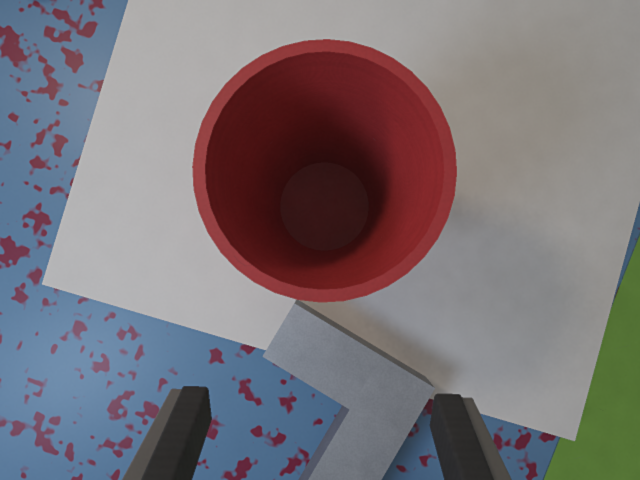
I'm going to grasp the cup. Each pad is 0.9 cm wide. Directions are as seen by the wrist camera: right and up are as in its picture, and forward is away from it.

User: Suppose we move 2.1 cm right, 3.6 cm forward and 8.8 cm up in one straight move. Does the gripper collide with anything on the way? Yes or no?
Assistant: Yes
